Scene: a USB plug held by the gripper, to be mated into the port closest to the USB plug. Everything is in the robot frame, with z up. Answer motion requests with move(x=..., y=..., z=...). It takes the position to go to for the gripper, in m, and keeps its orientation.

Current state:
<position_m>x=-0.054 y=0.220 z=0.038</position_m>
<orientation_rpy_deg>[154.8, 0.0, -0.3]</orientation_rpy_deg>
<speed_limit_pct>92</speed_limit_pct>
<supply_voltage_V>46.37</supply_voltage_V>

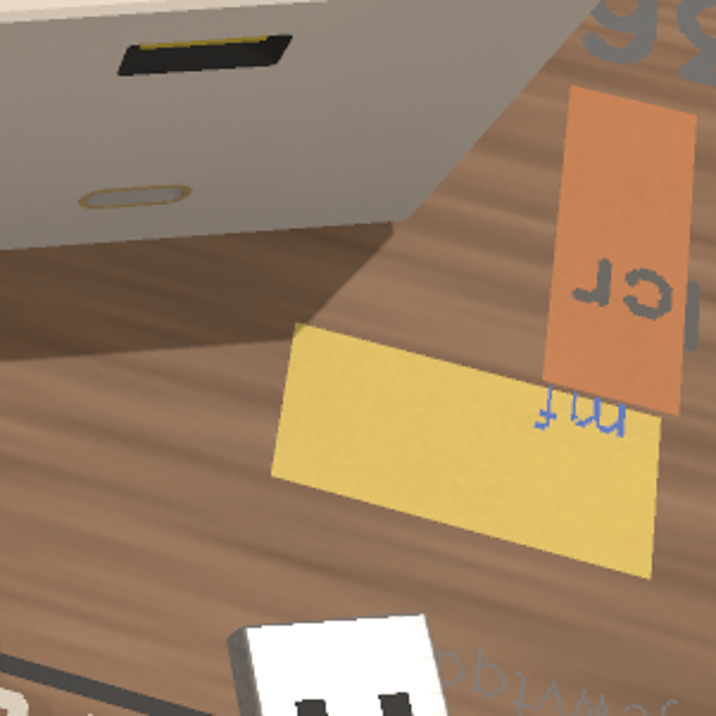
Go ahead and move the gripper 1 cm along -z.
move(x=-0.054, y=0.220, z=0.028)
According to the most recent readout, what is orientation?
[154.8, 0.0, -0.3]
